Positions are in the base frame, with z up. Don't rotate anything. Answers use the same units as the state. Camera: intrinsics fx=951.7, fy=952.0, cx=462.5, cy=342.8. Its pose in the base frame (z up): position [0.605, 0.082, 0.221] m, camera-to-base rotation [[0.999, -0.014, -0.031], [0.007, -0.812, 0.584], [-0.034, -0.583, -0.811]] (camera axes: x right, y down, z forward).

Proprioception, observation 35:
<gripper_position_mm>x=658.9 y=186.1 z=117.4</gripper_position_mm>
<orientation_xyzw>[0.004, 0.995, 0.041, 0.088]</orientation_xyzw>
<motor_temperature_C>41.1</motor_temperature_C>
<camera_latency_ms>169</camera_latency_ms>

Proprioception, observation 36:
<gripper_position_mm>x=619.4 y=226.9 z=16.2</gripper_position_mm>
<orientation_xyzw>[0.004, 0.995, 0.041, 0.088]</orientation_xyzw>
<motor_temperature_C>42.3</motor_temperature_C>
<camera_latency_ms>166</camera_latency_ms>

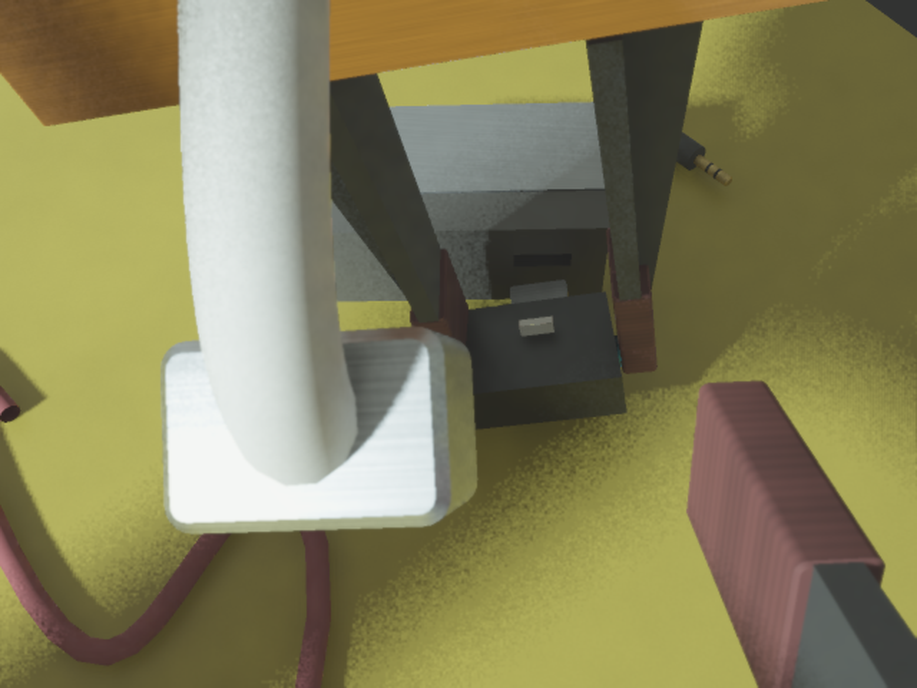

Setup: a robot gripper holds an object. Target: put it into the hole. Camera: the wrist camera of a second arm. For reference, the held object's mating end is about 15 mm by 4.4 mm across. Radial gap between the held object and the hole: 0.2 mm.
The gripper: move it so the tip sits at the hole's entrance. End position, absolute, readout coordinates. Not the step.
x=620.4 y=231.6 z=22.1
